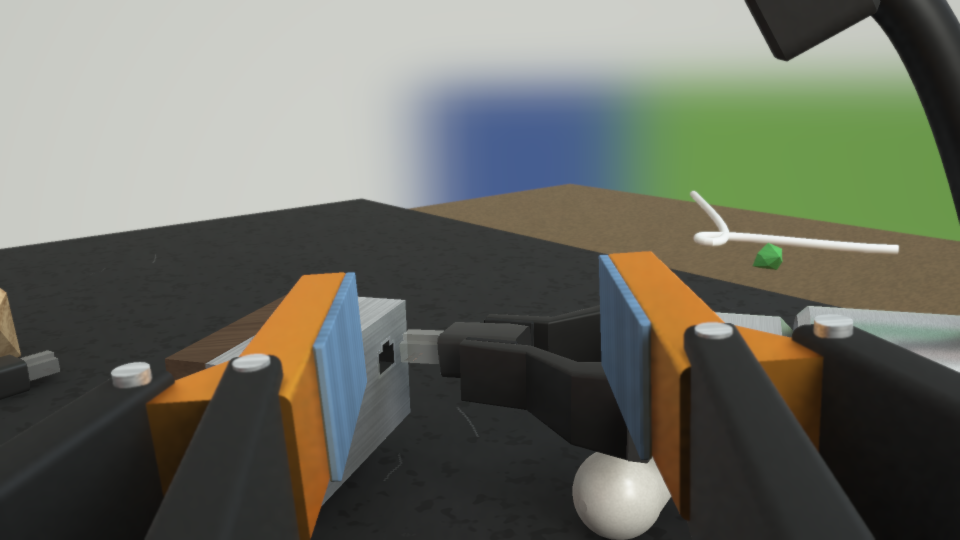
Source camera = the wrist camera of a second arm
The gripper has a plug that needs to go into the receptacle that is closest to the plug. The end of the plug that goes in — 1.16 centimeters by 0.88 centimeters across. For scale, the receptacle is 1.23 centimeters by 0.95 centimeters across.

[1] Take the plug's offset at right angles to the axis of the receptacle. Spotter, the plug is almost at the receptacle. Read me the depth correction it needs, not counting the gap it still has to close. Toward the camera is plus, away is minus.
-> -2.0 mm
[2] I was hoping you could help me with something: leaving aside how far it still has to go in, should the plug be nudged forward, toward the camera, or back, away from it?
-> back
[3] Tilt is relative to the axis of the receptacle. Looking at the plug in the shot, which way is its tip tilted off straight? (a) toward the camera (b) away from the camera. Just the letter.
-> b
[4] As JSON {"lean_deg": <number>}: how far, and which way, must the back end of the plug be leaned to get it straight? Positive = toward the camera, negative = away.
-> {"lean_deg": -4}
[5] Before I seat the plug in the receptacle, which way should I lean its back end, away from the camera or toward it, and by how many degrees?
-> Away from the camera, by 4 degrees.
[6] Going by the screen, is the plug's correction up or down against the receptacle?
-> The correction is down on the screen.
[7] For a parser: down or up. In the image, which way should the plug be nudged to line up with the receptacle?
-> down
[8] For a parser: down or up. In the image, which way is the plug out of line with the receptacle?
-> up
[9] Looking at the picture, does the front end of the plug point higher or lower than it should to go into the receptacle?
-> lower
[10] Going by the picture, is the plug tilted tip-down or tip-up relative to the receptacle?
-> tip-down
